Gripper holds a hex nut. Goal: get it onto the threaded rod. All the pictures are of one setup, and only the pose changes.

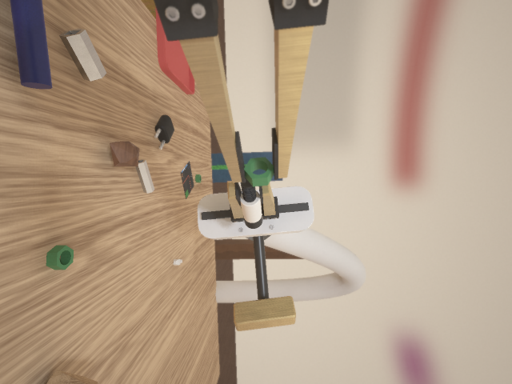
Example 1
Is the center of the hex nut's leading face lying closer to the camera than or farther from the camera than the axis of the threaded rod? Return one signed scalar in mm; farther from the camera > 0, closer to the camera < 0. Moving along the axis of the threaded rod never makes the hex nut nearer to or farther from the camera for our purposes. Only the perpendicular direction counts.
-5.3
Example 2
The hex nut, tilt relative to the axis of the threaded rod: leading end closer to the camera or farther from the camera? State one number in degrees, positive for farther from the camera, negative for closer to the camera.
0
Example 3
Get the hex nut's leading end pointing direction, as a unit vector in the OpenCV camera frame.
[0.07, 0.56, 0.83]
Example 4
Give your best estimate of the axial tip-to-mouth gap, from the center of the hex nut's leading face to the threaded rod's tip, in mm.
11.7

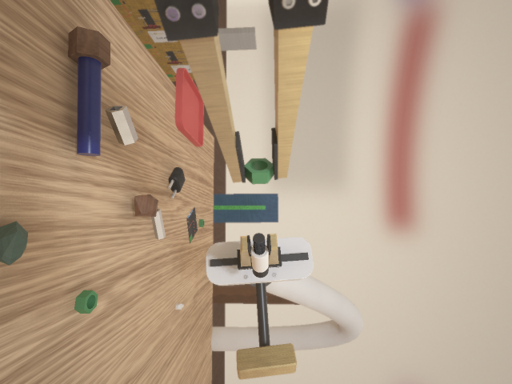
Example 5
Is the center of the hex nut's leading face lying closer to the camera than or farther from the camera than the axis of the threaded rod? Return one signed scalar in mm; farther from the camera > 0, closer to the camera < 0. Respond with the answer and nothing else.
+3.5
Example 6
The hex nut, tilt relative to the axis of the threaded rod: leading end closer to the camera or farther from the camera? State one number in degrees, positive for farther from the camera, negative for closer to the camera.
-8
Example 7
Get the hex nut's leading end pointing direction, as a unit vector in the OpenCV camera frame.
[0.00, 0.78, 0.63]
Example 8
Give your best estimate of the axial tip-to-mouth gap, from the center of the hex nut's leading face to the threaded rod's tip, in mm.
65.0
